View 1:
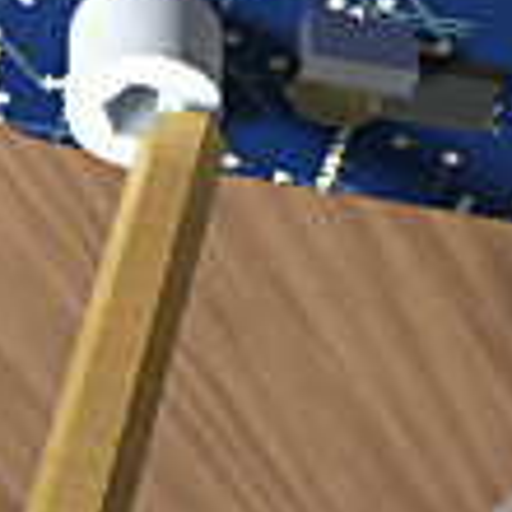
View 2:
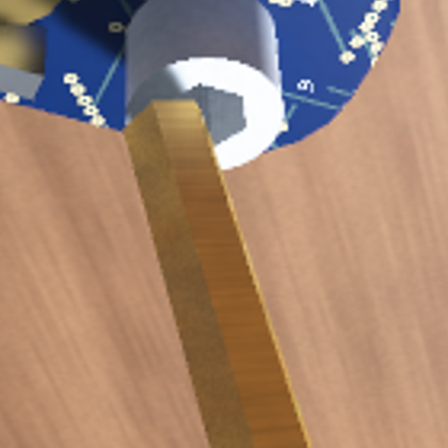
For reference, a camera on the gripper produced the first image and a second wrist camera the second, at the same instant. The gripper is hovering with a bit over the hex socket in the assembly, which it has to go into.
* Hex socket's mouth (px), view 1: [144, 113]
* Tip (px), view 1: [185, 133]
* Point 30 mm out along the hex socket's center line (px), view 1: [139, 452]
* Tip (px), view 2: [164, 125]
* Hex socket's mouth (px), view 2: [205, 116]
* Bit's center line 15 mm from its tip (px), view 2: [214, 291]
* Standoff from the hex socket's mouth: 1.7 mm
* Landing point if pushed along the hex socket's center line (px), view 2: [164, 108]
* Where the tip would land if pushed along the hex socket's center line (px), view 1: [185, 117]

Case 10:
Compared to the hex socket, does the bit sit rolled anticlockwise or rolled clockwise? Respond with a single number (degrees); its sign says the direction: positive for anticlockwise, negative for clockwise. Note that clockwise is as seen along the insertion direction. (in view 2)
10

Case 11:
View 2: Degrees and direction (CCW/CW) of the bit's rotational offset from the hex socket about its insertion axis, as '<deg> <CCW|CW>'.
10 CCW

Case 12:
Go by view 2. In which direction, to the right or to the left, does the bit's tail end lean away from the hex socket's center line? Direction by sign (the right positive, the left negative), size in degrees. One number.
11

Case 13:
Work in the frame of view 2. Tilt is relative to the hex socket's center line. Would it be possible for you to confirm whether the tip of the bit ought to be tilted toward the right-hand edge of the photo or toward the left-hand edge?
It ought to be tilted toward the right-hand edge.

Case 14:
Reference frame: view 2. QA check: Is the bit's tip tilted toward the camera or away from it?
The tip is tilted 2° toward the camera.

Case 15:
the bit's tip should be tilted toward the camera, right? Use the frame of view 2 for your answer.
no

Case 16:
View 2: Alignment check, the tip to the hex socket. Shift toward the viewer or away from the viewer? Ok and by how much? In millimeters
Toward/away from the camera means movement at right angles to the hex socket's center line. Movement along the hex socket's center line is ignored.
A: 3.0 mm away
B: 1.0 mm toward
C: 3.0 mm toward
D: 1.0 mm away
D

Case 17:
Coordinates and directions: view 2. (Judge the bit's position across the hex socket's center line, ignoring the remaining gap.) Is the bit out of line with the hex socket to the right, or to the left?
left

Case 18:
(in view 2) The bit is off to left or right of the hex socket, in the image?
Left

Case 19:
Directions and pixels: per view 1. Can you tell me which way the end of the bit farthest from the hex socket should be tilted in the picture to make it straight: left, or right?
Right
